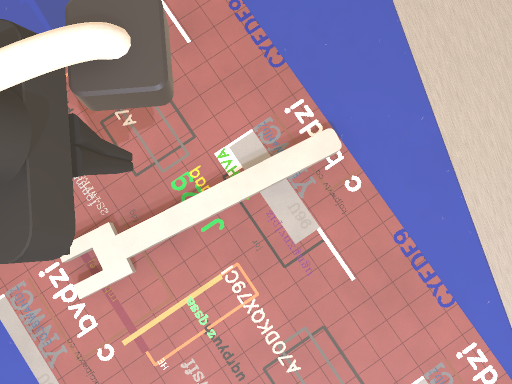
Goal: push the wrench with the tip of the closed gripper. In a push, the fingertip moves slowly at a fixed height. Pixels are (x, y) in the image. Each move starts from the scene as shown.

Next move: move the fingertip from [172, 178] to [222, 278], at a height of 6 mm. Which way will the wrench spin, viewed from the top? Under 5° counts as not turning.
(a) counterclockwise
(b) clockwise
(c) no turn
a

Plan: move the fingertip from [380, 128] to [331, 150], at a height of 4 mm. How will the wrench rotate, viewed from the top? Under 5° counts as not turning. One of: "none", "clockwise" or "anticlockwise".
none

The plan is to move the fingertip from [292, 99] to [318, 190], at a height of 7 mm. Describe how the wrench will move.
It slides, and turns clockwise by about 15° (seen from above).

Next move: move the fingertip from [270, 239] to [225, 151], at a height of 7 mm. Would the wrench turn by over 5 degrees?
Yes.

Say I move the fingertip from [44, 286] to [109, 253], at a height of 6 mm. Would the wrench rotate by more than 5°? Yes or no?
No

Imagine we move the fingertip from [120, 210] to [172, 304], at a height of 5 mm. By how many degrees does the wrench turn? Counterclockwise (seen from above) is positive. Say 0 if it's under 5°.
32

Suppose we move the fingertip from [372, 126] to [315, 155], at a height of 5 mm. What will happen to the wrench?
It slides along with almost no turn.

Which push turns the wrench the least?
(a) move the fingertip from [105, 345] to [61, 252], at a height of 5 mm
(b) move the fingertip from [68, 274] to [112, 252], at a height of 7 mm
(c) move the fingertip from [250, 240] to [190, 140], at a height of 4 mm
(b)

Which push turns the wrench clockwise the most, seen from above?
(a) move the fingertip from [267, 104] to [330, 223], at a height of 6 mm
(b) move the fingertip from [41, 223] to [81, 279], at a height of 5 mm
(a)
